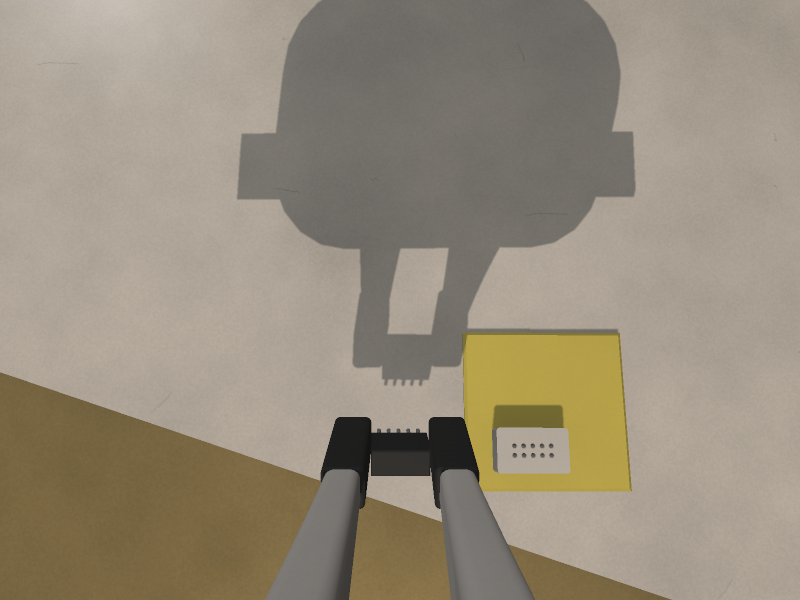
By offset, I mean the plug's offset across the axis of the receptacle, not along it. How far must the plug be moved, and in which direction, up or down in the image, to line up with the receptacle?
4.2 mm down
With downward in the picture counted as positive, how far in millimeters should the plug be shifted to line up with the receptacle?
+4.2 mm
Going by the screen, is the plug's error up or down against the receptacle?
The error is up on the screen.
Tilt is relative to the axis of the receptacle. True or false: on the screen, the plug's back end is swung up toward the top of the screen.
False
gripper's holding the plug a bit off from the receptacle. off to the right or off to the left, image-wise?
to the left
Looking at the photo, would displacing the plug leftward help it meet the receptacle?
No
